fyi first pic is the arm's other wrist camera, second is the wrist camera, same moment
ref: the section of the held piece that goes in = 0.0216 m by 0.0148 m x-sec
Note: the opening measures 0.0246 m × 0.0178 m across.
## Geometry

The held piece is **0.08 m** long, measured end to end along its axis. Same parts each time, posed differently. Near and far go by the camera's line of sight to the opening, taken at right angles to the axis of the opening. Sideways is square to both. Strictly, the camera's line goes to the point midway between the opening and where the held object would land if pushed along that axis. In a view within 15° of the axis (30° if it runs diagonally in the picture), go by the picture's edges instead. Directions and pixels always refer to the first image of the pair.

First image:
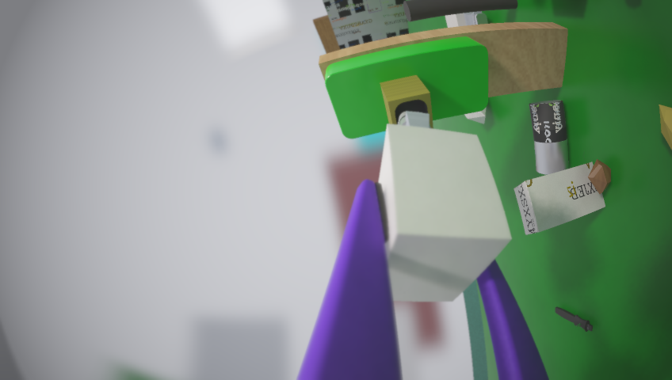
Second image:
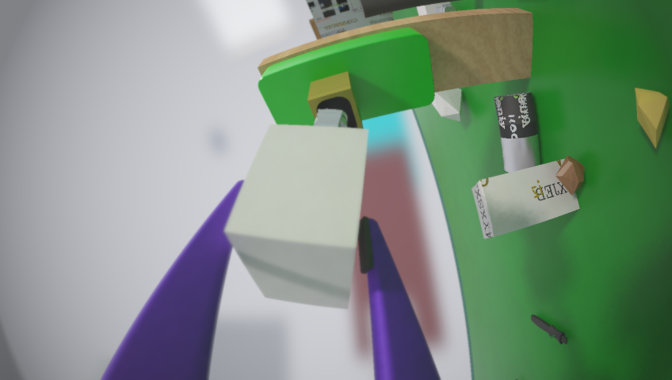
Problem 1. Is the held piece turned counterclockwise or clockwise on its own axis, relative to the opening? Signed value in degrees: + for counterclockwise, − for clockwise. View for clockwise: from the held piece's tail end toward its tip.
-17
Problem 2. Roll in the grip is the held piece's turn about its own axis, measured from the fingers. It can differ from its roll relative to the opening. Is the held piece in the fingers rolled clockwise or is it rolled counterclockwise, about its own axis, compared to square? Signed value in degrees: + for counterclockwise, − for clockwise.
+26
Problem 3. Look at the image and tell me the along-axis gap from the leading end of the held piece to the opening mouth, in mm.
7.3

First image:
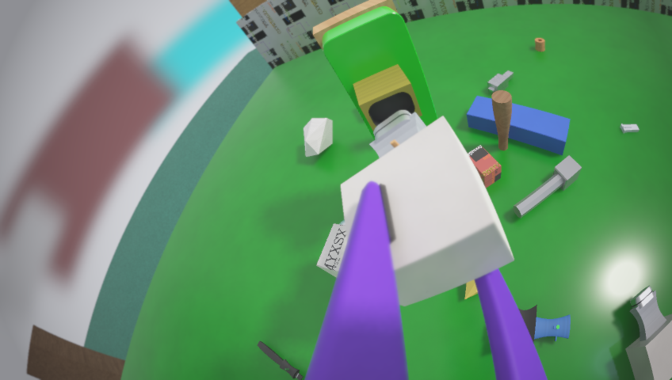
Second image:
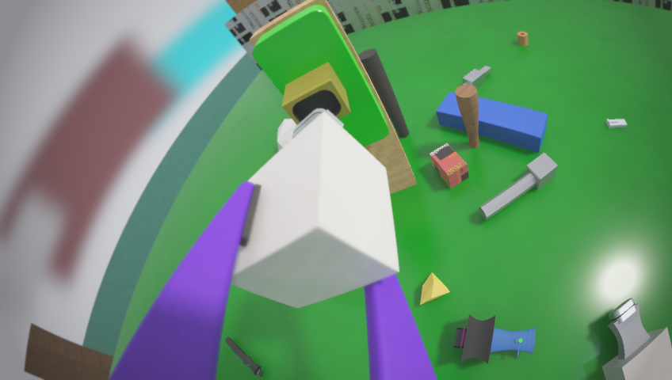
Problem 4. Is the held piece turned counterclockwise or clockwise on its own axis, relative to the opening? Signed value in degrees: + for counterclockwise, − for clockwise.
+15
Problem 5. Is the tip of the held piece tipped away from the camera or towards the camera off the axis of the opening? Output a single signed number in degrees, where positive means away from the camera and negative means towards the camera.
+5
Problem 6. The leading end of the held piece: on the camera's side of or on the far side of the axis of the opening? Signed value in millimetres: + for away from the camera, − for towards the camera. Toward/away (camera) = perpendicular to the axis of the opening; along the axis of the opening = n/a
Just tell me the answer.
+2.1
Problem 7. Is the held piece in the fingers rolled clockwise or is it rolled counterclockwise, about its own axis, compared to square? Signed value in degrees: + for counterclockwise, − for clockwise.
-21
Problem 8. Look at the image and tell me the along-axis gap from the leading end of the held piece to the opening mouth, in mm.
11.9

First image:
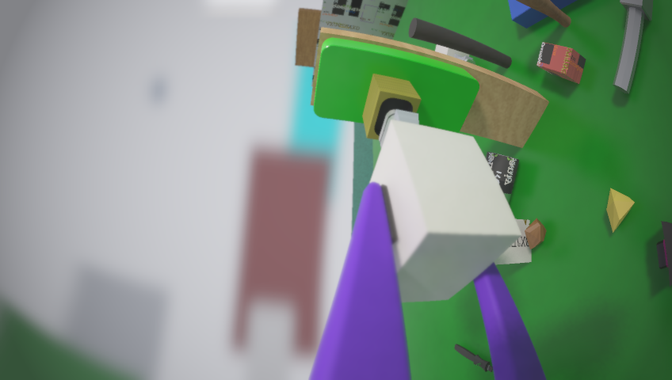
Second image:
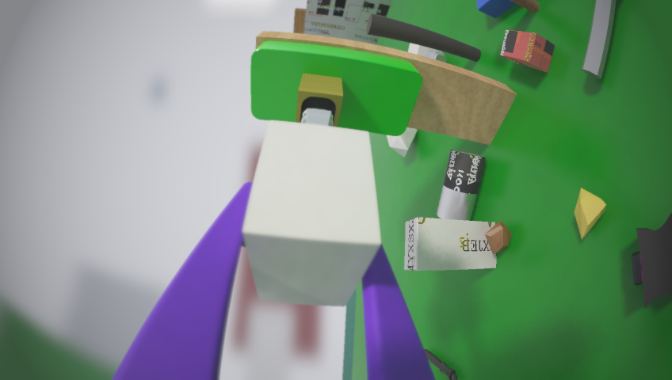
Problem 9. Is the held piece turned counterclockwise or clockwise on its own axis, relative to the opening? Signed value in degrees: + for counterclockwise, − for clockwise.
0
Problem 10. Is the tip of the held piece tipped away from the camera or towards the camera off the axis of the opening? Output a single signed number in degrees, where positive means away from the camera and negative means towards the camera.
0
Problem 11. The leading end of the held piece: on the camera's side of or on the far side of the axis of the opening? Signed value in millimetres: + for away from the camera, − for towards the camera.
+0.5
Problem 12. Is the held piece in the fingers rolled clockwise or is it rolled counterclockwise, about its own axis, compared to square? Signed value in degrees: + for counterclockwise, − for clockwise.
+16
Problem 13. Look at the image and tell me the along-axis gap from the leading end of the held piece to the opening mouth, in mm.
7.8
